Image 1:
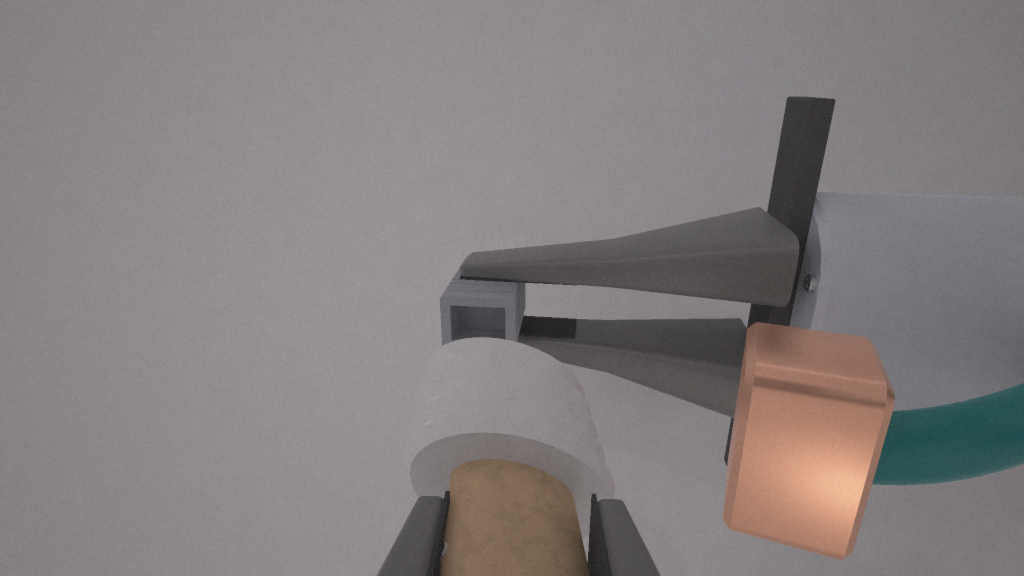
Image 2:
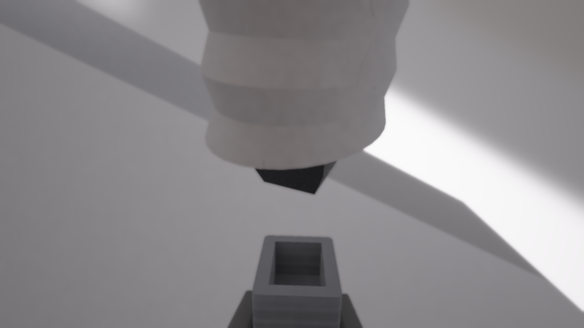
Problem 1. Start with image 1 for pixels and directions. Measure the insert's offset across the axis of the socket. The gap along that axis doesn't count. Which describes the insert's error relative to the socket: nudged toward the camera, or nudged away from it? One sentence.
It's nudged toward the camera.
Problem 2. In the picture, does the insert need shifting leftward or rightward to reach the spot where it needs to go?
It needs shifting leftward.
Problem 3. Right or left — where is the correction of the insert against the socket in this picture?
Left
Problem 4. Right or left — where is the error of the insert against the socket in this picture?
Right
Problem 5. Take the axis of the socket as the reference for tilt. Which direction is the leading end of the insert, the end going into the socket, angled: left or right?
left
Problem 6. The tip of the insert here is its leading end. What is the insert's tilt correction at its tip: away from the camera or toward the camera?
The tip needs 5° toward the camera.
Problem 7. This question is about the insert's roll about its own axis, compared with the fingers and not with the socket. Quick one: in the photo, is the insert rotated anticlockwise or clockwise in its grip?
It's rotated clockwise in its grip.
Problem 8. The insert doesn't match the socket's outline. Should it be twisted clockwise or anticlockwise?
anticlockwise
